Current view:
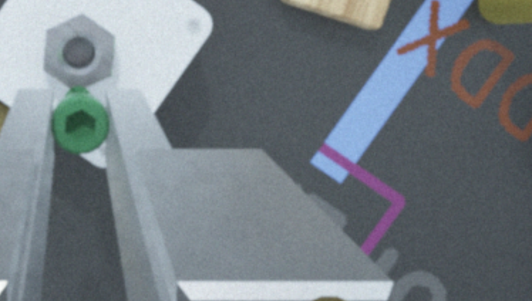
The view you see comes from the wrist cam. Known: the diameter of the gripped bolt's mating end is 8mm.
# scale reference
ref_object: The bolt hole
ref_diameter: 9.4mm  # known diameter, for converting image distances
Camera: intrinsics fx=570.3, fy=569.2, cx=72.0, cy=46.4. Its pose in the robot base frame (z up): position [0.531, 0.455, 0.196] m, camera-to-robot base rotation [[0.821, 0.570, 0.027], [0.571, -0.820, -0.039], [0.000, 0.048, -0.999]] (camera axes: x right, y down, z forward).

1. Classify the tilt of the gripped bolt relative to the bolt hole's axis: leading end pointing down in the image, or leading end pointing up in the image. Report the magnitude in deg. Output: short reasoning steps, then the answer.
Leading end at (78, 100)
30 mm back along its center line: (79, 119)
If it were straight, that would be at (79, 119)
The difference has a component of 0.0 px down in the image
At about 4.45 px/mm, that's 0.0 / 4.45 = 0.0 mm
Its rear end leans asin(0.0 / 30) = 0° that way
So: 0°

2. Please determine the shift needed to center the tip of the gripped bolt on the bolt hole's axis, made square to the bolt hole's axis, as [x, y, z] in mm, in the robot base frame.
[-7.1, 10.6, 0.0]

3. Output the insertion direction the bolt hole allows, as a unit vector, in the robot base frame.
[0.00, 0.00, -1.00]

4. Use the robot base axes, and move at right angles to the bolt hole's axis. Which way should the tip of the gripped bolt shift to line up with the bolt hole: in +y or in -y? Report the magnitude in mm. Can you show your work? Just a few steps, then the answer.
Move right ≈ 0.2 mm, along [0.82, 0.57, 0.00]
Move down in the image ≈ -12.7 mm, along [0.57, -0.82, 0.00]
y: 0.2 × 0.57 + -12.7 × -0.82 = 10.5 mm
So: +y, 10.5 mm

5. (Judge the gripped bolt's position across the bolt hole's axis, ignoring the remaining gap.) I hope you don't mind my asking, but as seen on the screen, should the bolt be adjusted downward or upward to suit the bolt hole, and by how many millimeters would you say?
Upward, 12.7 mm

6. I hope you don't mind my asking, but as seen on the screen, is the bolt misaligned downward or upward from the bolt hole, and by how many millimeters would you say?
Downward, 12.7 mm

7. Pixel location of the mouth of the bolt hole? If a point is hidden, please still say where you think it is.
(79, 53)

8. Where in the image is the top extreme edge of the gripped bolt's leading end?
(78, 86)

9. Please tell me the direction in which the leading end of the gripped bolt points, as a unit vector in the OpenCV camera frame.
[0.00, -0.05, 1.00]

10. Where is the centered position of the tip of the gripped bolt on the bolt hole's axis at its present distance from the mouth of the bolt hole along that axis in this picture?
(79, 54)

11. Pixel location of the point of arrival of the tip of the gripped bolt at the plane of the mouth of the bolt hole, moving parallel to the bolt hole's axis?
(78, 97)
